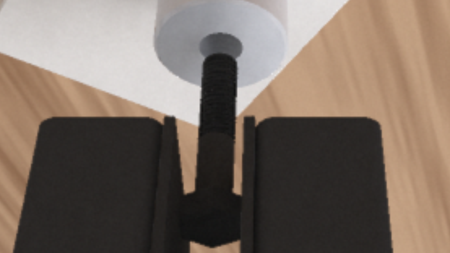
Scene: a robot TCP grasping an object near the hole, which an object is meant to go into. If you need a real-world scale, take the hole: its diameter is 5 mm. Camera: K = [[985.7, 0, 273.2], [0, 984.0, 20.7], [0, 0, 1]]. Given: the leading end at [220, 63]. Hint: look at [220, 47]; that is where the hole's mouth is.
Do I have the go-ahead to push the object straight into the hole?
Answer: Yes. It's lined up and straight, so guide it straight in.
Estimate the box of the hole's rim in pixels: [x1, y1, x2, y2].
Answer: [199, 32, 242, 62]
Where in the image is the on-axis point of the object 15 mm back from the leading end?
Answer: [214, 174]
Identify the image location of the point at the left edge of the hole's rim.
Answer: [198, 46]
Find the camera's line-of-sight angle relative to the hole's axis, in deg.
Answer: 48
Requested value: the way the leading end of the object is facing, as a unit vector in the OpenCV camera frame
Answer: [0.00, -0.72, 0.70]
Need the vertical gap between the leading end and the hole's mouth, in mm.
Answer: 2
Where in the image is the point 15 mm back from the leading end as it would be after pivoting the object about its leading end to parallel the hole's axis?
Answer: [214, 174]
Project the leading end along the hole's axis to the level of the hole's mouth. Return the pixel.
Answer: [221, 47]
